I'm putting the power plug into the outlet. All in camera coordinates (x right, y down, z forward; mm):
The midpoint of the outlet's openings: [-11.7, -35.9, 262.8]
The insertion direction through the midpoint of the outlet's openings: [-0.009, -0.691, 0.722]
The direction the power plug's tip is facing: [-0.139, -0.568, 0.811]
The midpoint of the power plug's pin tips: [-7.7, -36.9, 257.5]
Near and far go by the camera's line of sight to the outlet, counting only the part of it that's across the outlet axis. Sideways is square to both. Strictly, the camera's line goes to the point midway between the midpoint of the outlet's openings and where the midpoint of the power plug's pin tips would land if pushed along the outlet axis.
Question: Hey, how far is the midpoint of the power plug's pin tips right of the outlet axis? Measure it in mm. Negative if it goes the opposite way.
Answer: 3.8

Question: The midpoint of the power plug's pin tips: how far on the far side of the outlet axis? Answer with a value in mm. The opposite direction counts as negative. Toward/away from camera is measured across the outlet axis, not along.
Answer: -4.6

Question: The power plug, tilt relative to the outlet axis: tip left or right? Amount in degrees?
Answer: Left, 7°

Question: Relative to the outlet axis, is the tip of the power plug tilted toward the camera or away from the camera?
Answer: Away
